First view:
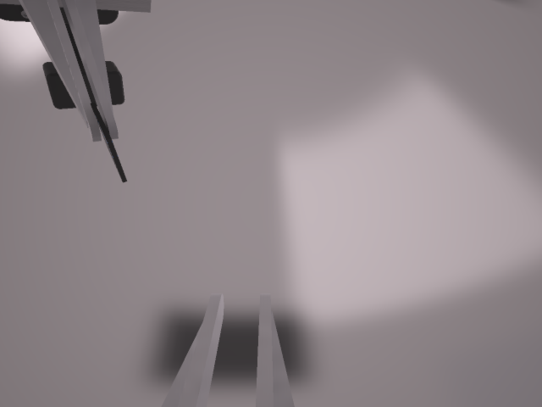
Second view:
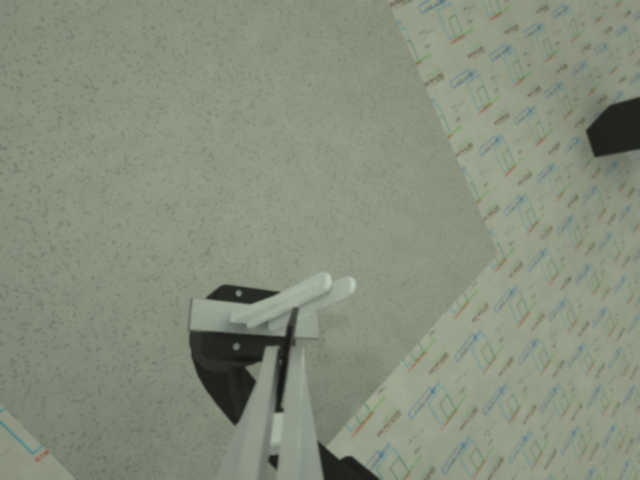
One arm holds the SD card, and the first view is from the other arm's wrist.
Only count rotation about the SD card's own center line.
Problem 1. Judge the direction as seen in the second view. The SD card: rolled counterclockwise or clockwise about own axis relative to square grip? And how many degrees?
9 degrees clockwise
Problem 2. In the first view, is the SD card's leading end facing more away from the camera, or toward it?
Toward
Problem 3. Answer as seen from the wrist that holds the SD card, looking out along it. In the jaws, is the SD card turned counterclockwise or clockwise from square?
Clockwise
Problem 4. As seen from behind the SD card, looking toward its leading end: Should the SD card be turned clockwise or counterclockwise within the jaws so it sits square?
Counterclockwise
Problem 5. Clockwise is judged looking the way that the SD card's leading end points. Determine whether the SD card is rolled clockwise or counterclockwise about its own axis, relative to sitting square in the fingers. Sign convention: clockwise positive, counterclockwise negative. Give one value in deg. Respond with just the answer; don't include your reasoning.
9
